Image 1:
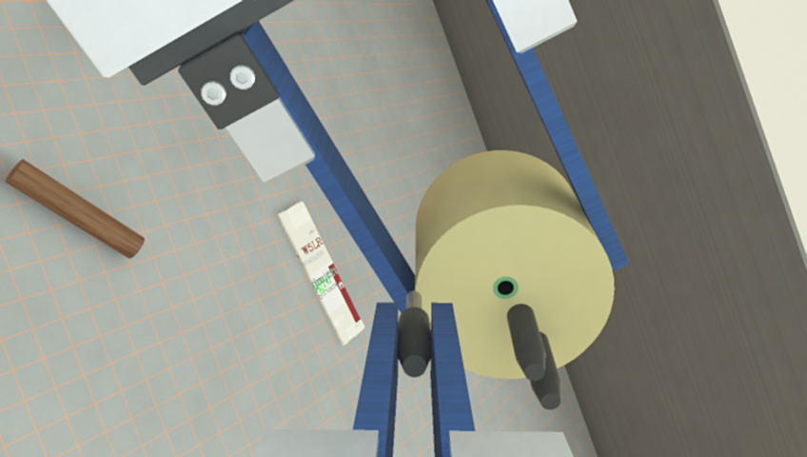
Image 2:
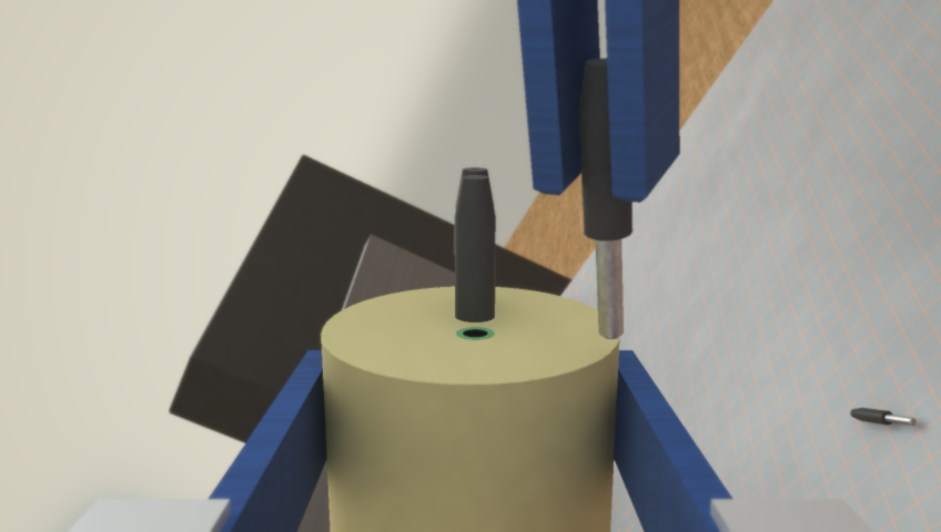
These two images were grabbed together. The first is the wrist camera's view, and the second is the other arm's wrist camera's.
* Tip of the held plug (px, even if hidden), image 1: (413, 297)
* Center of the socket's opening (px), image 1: (505, 287)
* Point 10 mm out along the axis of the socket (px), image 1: (510, 307)
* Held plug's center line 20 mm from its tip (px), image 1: (414, 324)
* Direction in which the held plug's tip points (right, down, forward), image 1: [0.01, -0.22, 0.97]
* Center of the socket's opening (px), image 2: (475, 333)
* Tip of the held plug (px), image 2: (611, 335)
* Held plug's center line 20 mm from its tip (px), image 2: (607, 219)
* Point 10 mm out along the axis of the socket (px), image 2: (475, 277)
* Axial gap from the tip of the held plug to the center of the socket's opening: 3.3 mm
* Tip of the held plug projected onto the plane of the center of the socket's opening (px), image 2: (610, 354)
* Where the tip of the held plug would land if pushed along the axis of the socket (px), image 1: (414, 291)
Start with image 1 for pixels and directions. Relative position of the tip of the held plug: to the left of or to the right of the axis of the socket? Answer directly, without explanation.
Left
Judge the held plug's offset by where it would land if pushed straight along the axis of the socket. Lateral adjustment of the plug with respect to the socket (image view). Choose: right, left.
Right
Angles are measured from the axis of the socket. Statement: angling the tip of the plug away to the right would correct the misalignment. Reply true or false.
true
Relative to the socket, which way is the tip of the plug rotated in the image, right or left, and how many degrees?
Left, 2 degrees
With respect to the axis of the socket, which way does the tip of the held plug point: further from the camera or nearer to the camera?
Further
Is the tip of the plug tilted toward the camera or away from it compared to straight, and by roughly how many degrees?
Away from the camera, 11°
